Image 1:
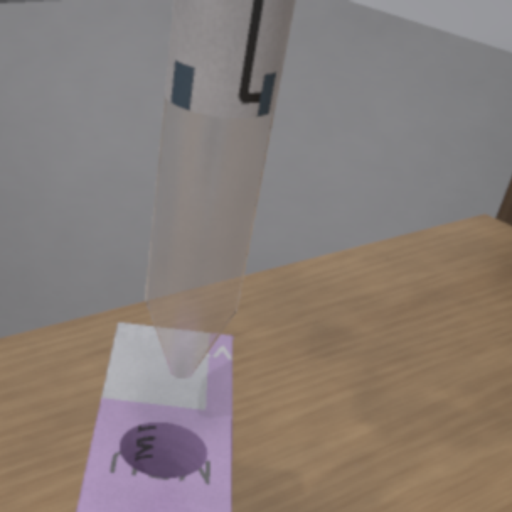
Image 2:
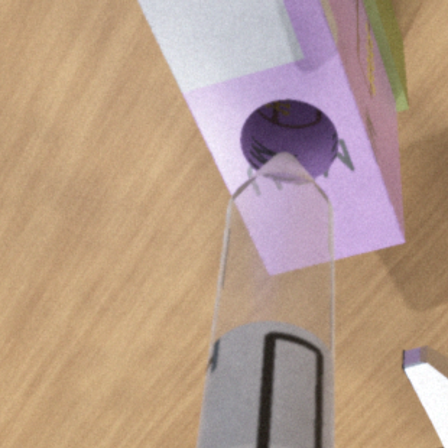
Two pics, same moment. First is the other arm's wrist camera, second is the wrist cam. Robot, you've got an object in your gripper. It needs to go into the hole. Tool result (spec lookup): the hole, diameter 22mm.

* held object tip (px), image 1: [181, 372]
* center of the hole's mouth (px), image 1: [163, 449]
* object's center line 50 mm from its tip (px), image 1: [212, 154]
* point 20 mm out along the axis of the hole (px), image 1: [172, 380]
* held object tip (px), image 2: [284, 163]
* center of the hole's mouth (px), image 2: [289, 142]
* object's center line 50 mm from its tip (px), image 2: [273, 327]
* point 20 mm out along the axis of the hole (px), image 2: [286, 195]
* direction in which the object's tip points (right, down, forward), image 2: [-0.04, -0.69, 0.72]
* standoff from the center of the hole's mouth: 18 mm
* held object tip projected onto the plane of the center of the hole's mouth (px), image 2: [287, 115]
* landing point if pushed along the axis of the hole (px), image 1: [172, 433]

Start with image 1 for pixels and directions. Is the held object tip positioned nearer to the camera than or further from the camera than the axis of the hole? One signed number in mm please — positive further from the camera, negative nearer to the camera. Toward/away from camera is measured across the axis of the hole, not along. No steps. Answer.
7

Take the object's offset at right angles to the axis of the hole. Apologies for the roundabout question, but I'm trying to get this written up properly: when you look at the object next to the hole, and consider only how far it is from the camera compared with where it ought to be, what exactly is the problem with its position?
It's too far from the camera

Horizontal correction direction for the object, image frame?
left

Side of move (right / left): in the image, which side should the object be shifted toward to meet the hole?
Left

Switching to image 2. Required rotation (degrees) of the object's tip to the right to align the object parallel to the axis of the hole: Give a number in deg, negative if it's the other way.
0.3
